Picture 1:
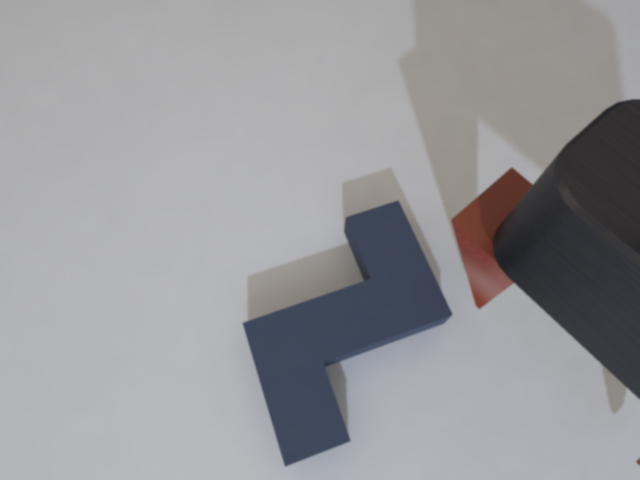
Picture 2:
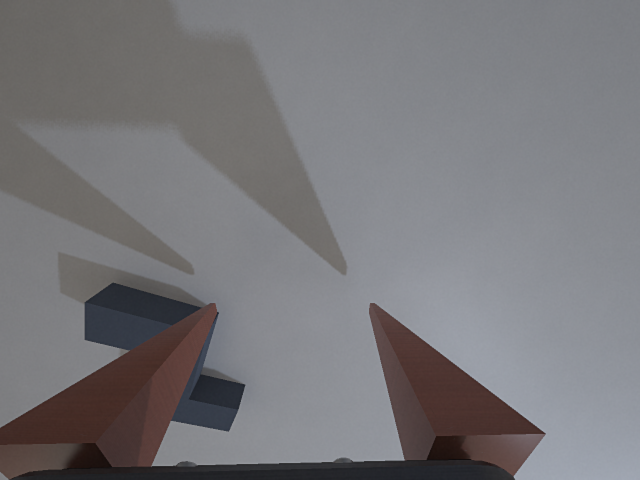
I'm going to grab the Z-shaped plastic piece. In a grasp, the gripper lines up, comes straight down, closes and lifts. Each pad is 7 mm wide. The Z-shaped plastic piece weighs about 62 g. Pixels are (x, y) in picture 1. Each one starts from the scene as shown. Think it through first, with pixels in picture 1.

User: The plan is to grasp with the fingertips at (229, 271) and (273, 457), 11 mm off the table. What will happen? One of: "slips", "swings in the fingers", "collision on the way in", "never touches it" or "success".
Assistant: Way in: a finger hits the Z-shaped plastic piece at (281, 454).
Answer: collision on the way in

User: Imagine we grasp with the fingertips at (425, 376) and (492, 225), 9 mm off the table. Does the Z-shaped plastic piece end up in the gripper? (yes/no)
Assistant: Way in: clear.
The fingers overlap it by 8 mm from their tips.
They only catch its edge, so the first finger pushes it aside.
Answer: no

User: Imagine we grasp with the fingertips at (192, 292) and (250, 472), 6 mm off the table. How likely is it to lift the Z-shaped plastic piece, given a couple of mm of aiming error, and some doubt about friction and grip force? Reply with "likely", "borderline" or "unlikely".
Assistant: Way in: clear.
Between the pads: nothing. They close 11 mm to the side of it.
Answer: unlikely
